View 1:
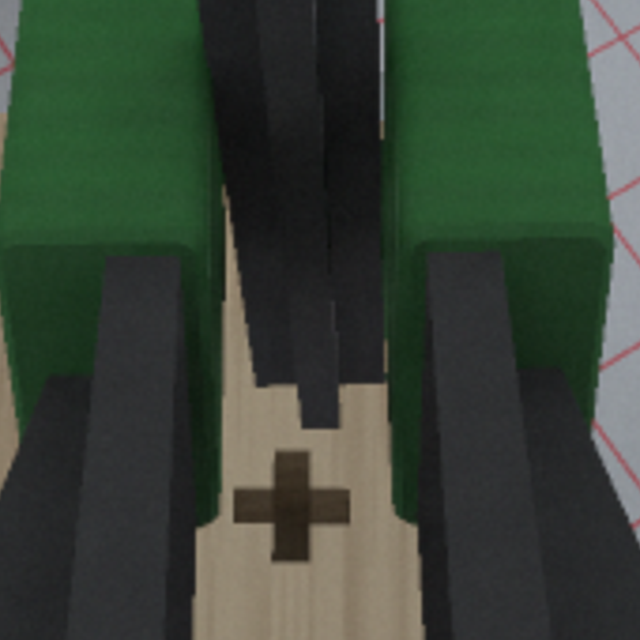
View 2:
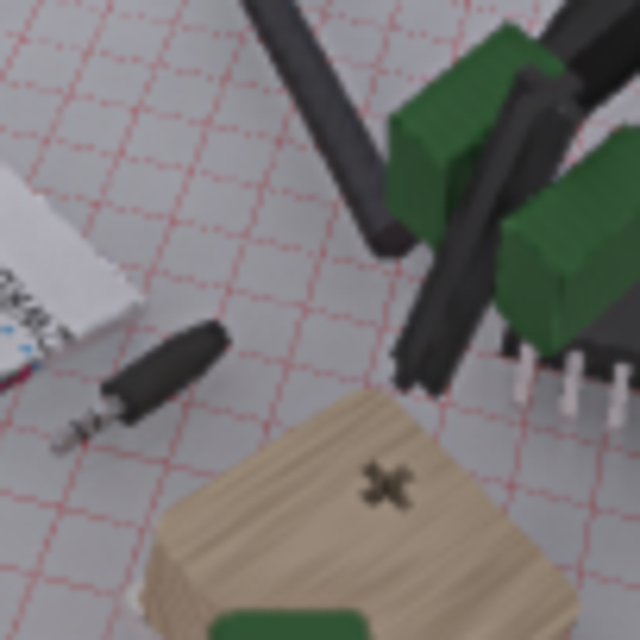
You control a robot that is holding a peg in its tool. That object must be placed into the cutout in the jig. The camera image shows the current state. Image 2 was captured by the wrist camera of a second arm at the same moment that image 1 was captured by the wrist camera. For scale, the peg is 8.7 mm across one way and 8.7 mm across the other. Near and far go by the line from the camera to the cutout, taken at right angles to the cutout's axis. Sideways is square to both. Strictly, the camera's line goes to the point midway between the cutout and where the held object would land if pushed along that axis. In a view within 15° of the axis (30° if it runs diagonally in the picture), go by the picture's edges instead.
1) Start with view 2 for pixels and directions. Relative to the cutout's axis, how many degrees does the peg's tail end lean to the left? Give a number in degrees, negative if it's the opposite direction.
-2
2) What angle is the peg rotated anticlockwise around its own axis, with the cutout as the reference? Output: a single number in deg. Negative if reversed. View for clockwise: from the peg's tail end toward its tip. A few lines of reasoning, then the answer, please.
Across its tip, its midline runs from (395, 351) to (440, 397)
Matched to the cutout, that would run from (396, 351) to (439, 397)
So it's rolled about 1° anticlockwise
Answer: +1
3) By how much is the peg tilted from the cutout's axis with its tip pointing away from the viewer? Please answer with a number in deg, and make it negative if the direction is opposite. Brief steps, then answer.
If it were straight, the peg would be seen about 39° from end-on
It's seen about 38° from end-on
Its tail end leans 39 - 38 = 1° toward the viewer, so its tip points away from the viewer
Answer: +1
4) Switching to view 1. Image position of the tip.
(319, 368)
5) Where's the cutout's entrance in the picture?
(291, 505)
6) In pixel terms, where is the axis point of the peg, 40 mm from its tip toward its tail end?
(296, 88)
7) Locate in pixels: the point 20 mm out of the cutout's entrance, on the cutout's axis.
(292, 415)
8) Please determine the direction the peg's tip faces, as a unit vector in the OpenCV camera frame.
[0.04, 0.49, 0.87]
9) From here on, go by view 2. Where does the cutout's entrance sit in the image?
(387, 486)
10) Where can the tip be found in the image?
(417, 374)
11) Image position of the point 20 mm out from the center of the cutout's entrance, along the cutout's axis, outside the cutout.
(420, 406)
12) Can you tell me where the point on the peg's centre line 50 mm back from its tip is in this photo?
(532, 133)
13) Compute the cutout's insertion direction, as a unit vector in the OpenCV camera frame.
[-0.06, 0.45, 0.89]
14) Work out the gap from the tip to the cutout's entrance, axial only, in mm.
26.4 mm
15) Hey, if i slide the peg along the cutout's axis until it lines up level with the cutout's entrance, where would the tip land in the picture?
(373, 481)
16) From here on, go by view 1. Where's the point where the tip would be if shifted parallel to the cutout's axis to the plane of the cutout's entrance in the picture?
(314, 492)
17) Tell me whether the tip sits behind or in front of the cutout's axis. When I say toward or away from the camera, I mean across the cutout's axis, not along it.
Behind
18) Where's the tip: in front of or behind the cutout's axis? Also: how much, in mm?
Behind, 1.1 mm
